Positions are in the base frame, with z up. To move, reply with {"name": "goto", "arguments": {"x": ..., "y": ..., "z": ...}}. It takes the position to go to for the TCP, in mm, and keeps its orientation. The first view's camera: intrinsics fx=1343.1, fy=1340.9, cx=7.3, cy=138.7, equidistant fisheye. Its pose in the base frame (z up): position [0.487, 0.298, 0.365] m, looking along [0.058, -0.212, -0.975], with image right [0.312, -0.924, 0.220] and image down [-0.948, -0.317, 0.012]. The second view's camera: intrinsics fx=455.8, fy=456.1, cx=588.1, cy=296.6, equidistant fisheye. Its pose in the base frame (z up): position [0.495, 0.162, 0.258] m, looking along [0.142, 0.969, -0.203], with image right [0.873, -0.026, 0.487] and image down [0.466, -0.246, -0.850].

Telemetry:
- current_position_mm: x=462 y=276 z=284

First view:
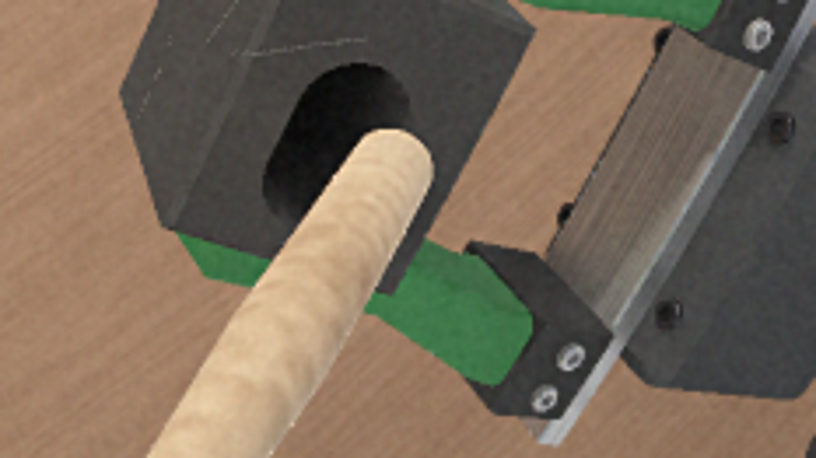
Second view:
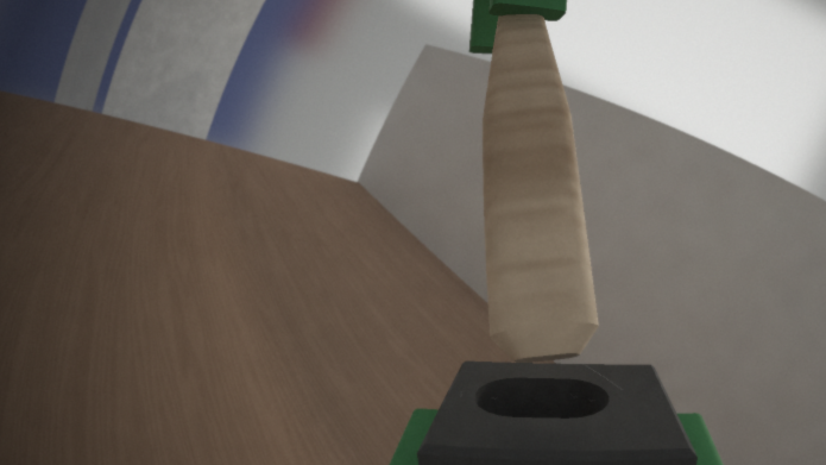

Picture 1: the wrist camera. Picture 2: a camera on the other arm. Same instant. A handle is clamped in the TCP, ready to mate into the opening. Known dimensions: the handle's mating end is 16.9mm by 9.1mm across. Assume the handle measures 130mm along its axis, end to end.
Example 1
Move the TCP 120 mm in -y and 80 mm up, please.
{"name": "goto", "arguments": {"x": 462, "y": 156, "z": 364}}
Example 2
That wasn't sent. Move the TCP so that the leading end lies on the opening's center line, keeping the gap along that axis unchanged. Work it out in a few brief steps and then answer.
Now at x=462 y=276 z=284
Move by x=-1 y=3 z=0
x: 462 - 1 = 461
y: 276 + 3 = 279
z: 284 + 0 = 284
Final answer: {"name": "goto", "arguments": {"x": 461, "y": 279, "z": 284}}
